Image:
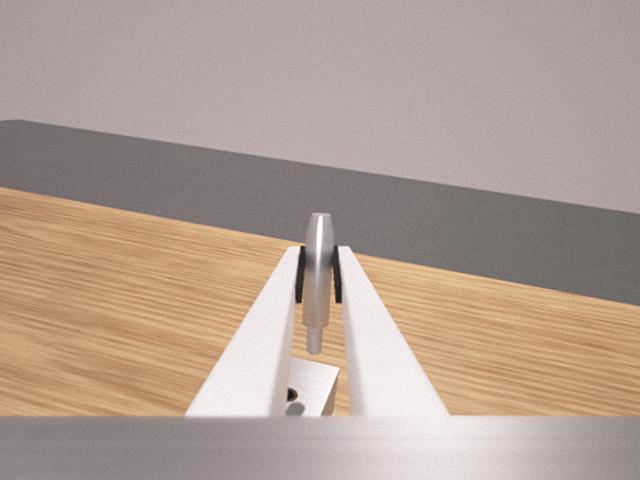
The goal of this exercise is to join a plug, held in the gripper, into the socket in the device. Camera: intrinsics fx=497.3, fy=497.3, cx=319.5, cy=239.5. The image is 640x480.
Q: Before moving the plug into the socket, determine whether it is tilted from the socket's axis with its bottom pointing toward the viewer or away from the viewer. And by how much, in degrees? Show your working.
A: Bottom at (313, 352)
30 mm back along its center line: (318, 270)
If it were straight, that would be at (323, 274)
The difference has a component of 3.5 px away from the viewer
At about 1.12 px/mm, that's 3.5 / 1.12 = 3.1 mm
Its top leans asin(3.1 / 30) = 6° that way, so its bottom points toward the viewer
Answer: Toward, 6°

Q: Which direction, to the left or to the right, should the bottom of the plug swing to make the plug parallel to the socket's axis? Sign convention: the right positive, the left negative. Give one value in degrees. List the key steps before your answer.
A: Bottom at (313, 352)
30 mm back along its center line: (318, 270)
If it were straight, that would be at (323, 274)
The difference has a component of 5.1 px to the left
At about 2.98 px/mm, that's 5.1 / 2.98 = 1.7 mm
Its top leans asin(1.7 / 30) = 3° that way, so its bottom points to the right
Answer: -3

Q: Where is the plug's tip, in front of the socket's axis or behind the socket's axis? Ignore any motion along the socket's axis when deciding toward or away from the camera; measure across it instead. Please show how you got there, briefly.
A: Bottom at (313, 352), socket at (285, 394)
Gap along the axis ≈ 12.0 mm
Pushed straight in, it lands at (310, 381)
Its miss has a component of 15.2 px away from the viewer
Scale that way ≈ 1.71 px/mm
Offset = 15.2 / 1.71 = 8.9 mm
Answer: Behind

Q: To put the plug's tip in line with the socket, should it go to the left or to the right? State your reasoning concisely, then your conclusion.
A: Bottom at (313, 352), socket at (285, 394)
Gap along the axis ≈ 12.0 mm
Pushed straight in, it lands at (310, 381)
Its miss has a component of 22.8 px to the right
Scale that way ≈ 2.85 px/mm
Offset = 22.8 / 2.85 = 8.0 mm
Answer: Left
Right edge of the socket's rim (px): (294, 395)
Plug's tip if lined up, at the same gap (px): (289, 364)
